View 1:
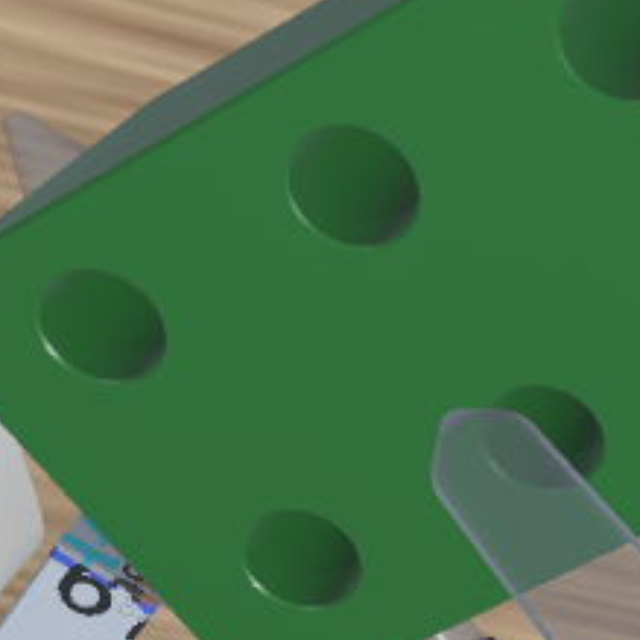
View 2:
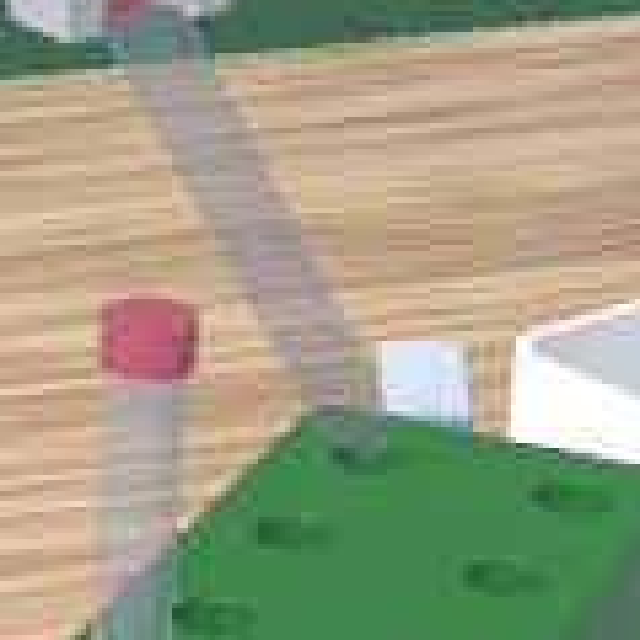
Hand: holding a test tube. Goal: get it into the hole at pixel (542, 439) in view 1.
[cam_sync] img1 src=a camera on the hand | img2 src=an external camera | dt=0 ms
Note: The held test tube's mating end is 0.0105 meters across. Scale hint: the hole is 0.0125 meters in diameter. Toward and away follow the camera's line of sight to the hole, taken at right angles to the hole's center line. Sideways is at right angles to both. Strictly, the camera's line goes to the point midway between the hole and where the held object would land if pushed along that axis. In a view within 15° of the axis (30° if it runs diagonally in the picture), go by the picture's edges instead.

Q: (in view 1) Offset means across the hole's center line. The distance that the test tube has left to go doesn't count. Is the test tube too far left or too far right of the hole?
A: left
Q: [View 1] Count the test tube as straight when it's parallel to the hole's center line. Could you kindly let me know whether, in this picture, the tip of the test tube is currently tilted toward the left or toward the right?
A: The tip is tilted toward the left.
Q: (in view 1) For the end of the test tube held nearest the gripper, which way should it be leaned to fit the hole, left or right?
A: left
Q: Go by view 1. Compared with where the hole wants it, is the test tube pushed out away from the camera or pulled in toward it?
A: Pulled in
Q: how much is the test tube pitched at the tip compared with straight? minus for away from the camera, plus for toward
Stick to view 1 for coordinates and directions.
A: -20°
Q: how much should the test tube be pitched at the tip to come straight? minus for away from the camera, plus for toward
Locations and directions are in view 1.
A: +20°
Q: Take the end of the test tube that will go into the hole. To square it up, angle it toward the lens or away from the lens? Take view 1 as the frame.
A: Toward the lens
